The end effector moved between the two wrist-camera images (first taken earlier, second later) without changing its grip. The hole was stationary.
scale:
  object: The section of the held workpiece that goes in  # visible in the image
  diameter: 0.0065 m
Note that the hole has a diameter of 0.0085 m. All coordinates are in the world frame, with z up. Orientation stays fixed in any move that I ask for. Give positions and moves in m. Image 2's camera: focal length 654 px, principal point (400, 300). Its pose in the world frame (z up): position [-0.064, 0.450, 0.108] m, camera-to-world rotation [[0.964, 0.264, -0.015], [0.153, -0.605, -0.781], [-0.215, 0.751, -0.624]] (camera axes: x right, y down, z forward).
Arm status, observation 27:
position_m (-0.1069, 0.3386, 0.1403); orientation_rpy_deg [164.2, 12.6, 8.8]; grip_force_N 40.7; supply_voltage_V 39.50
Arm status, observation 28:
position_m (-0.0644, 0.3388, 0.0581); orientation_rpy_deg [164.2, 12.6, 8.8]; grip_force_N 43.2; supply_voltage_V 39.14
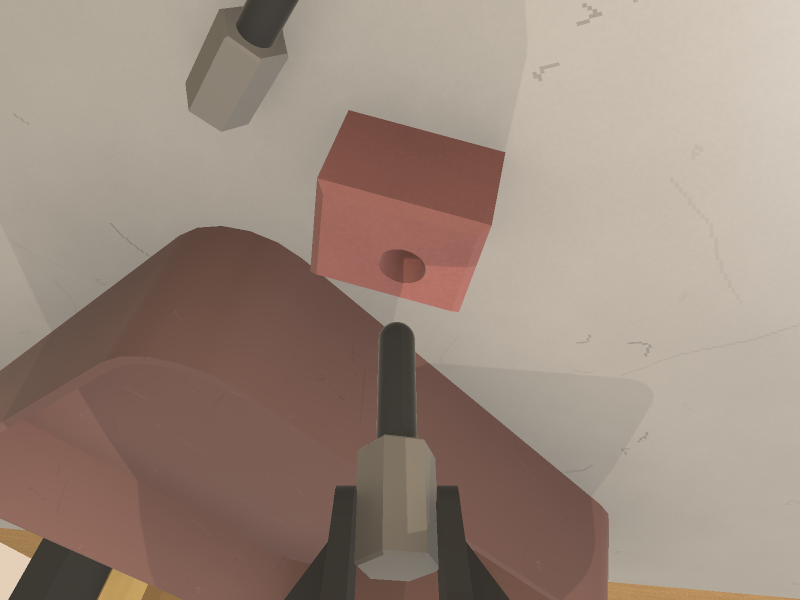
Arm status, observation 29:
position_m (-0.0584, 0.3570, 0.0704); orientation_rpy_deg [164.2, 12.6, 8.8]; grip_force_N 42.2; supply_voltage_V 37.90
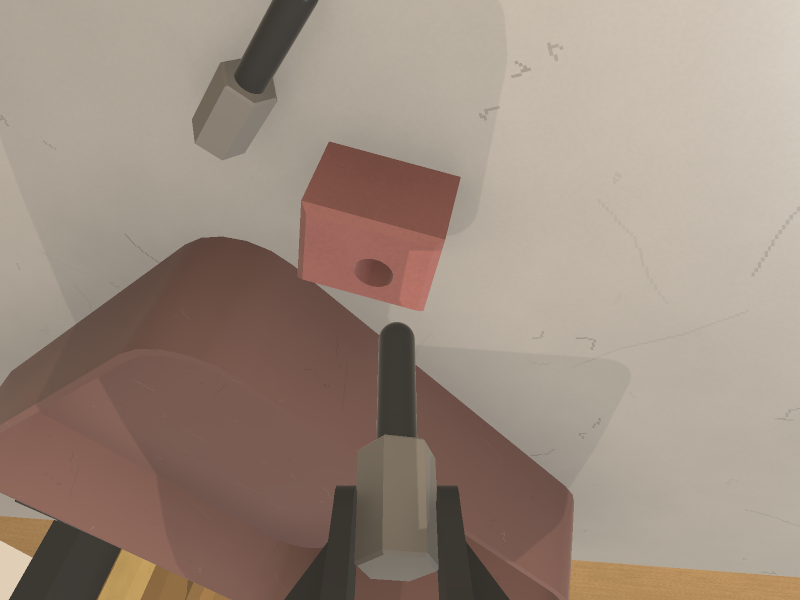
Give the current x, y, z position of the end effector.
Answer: (-0.0584, 0.3570, 0.0704)
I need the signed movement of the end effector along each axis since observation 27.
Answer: (0.0485, 0.0184, -0.0699)
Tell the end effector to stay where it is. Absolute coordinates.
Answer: (-0.0584, 0.3570, 0.0704)
